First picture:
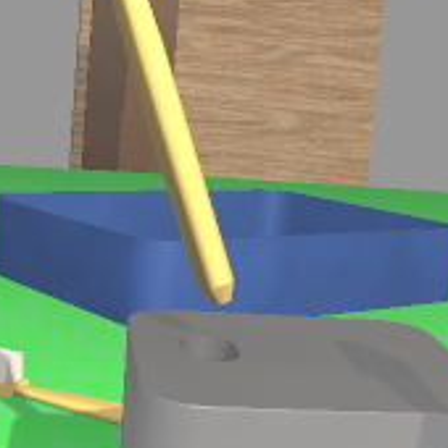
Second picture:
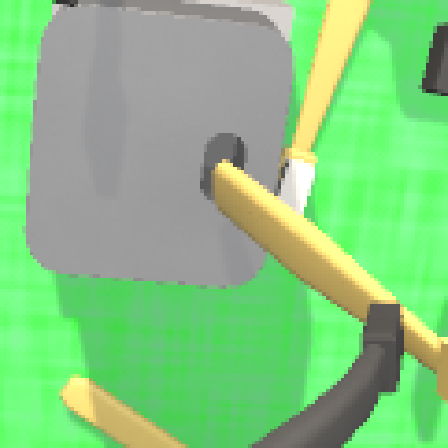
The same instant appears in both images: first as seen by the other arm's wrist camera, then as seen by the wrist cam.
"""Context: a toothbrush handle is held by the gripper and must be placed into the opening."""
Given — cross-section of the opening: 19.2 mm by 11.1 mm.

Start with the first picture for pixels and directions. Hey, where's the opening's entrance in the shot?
(209, 348)

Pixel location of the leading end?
(219, 300)

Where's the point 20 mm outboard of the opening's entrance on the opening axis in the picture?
(216, 246)

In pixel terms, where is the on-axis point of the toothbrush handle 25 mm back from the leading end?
(182, 176)

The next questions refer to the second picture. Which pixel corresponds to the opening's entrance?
(223, 168)

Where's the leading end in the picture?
(218, 182)

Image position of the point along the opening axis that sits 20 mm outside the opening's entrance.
(227, 190)

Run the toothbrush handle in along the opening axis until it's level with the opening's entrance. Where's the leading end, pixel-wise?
(217, 172)

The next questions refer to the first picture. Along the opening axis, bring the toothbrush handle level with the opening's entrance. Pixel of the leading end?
(216, 347)

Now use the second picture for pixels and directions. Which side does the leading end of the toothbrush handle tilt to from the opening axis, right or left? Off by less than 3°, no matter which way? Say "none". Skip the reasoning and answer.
Left

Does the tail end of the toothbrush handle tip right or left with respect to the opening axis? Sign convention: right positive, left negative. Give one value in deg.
20

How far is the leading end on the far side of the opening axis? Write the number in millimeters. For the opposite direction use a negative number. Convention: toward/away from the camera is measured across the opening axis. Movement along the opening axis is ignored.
0.7

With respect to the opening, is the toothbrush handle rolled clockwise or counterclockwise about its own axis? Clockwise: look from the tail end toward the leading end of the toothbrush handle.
Counterclockwise

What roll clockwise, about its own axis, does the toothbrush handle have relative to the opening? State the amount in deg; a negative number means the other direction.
-10

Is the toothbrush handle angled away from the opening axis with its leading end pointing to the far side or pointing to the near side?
Near side

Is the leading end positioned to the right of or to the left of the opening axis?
Left

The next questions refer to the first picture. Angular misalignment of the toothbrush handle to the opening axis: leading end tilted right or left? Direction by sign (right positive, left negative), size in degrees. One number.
21

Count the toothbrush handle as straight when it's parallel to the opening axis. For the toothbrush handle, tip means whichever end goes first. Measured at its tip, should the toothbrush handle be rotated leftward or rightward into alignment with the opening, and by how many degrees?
Leftward, 21°
